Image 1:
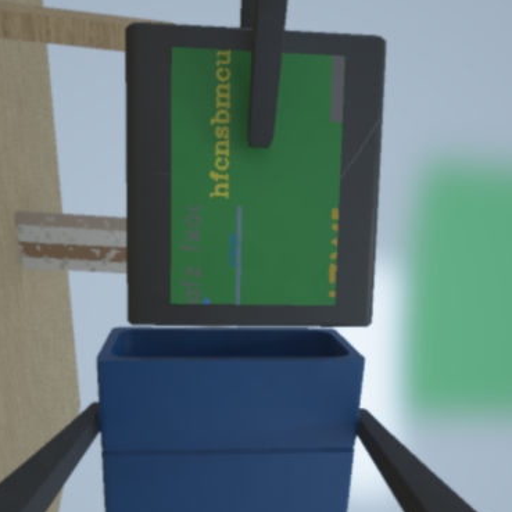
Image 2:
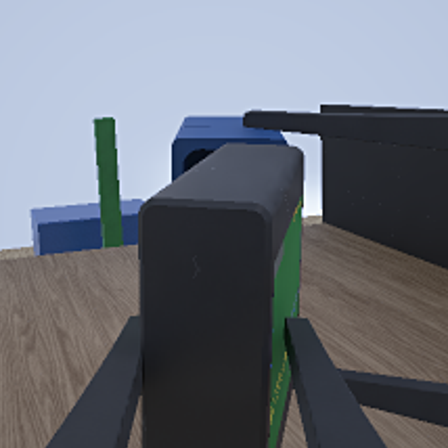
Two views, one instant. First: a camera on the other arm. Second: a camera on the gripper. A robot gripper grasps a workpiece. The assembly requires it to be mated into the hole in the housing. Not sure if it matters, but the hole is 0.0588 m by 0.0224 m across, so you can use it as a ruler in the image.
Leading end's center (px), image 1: [247, 322]
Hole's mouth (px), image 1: [229, 342]
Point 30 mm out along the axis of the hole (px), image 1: [233, 224]
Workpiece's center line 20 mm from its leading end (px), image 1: [249, 239]
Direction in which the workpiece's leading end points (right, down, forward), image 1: [-0.02, 0.99, 0.11]
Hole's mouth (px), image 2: [228, 268]
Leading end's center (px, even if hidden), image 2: [258, 263]
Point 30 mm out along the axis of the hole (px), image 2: [229, 313]
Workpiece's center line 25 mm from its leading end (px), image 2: [241, 299]
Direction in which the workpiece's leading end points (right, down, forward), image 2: [0.20, -0.22, 0.95]
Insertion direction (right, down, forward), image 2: [0.01, -0.23, 0.97]
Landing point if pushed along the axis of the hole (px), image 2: [257, 254]
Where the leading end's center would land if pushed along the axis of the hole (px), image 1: [246, 351]

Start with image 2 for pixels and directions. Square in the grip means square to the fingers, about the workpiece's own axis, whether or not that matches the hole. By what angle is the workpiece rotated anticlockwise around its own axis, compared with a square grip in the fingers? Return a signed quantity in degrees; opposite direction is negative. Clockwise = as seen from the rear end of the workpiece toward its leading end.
0.0

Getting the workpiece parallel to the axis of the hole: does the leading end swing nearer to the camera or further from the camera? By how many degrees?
1.4° nearer

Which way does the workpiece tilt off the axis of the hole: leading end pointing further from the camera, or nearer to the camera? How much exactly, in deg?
1.4° further

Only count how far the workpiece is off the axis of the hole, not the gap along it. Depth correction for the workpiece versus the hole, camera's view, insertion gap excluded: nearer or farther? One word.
farther

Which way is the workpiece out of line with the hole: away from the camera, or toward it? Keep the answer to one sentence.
It is out of line toward the camera.

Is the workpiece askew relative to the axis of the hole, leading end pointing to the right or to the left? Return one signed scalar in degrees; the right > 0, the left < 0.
10.6

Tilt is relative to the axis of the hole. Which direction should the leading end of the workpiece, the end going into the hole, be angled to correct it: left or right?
left
